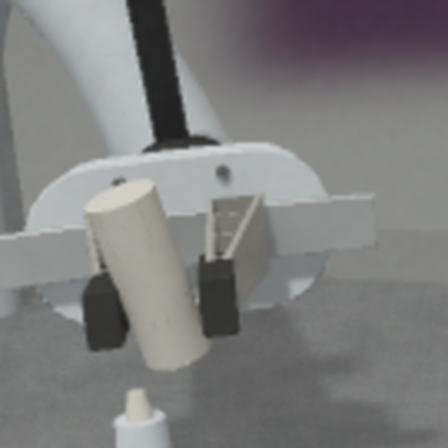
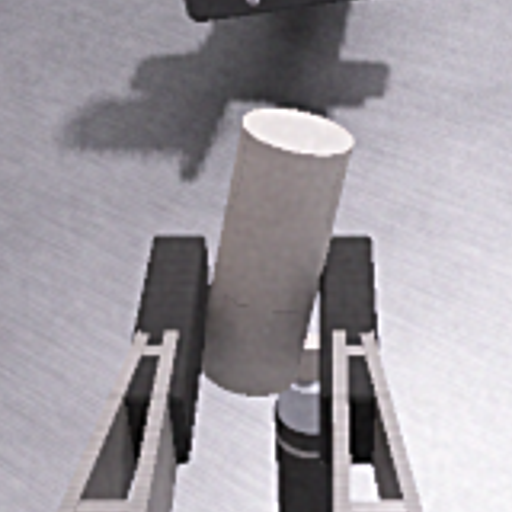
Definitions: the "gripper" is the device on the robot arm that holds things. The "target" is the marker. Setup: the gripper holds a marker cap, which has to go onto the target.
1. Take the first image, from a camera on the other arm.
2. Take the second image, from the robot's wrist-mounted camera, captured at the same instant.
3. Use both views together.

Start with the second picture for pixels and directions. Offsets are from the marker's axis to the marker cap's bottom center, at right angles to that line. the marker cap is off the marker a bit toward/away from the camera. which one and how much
toward, 11 mm
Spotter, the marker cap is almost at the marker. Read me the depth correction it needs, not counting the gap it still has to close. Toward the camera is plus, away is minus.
-11 mm
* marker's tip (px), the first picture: (135, 391)
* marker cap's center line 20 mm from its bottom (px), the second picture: (269, 262)
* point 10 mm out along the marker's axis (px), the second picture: (311, 299)
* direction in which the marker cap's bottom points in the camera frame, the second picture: [-0.21, 0.89, 0.40]
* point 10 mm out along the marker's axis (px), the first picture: (130, 351)
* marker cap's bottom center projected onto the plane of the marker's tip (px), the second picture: (248, 388)
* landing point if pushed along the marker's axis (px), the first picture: (182, 373)
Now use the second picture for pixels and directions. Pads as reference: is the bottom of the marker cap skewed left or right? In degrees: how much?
11.9° left
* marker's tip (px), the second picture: (312, 341)
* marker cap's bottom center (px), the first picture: (179, 352)
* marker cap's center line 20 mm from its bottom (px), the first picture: (151, 281)
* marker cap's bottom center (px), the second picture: (247, 366)
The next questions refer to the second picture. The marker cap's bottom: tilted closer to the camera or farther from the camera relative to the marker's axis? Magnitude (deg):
10.9° closer
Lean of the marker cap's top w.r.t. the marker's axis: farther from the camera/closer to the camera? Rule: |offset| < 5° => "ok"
farther
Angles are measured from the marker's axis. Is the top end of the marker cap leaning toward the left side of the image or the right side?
Right side
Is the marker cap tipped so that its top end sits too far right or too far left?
right
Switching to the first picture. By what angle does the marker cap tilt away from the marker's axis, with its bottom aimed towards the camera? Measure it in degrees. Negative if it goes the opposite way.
-10.5
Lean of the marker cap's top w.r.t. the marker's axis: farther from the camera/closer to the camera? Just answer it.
closer
